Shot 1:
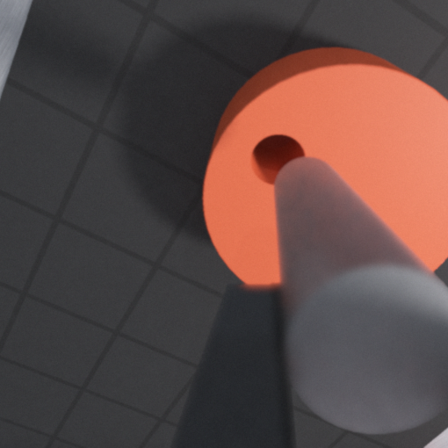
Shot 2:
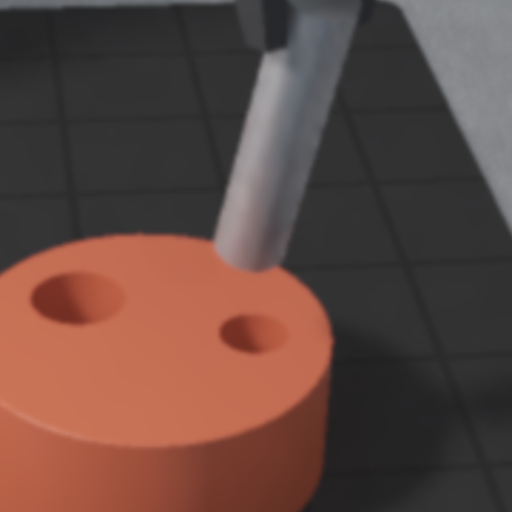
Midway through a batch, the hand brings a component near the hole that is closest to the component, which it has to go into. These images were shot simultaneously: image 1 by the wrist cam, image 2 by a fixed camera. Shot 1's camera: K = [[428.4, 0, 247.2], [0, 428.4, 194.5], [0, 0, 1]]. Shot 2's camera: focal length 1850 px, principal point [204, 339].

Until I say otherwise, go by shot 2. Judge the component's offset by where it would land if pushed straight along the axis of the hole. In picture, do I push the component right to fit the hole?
Yes
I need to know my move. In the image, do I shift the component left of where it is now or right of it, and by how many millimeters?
Right of it, 2.6 mm
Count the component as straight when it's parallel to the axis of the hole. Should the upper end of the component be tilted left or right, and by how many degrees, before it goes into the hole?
Left, 10.1 degrees
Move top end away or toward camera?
away
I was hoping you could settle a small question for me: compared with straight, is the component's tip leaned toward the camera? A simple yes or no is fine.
No
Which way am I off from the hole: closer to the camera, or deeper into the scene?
Closer to the camera.
